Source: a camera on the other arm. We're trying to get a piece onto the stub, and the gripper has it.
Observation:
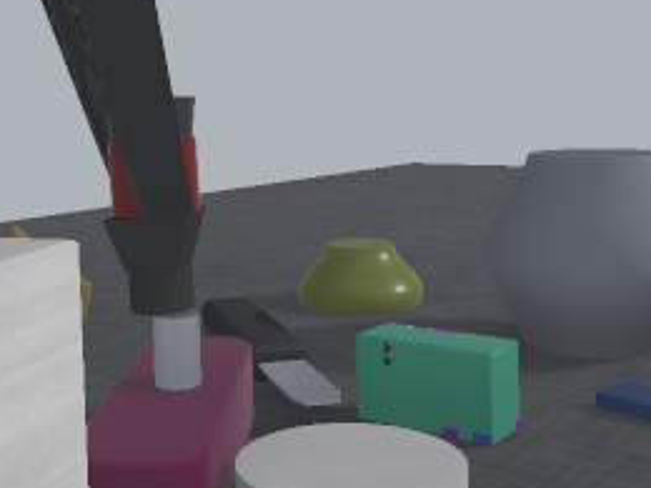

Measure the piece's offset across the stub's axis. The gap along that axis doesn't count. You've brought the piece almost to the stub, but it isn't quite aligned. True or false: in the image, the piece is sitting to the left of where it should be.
True

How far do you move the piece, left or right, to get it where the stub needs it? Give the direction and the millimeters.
3.2 mm right
